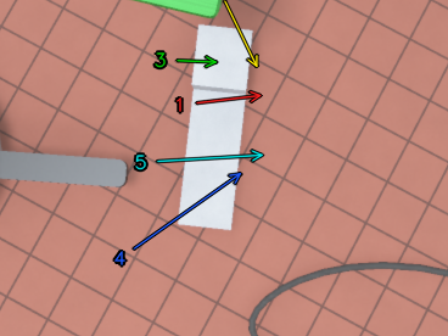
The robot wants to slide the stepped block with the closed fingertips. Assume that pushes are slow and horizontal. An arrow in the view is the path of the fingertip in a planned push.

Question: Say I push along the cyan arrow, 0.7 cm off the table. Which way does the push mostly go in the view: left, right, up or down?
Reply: right

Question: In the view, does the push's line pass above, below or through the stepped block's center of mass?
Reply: Below it

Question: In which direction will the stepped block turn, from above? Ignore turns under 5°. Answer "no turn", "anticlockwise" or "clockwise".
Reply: anticlockwise
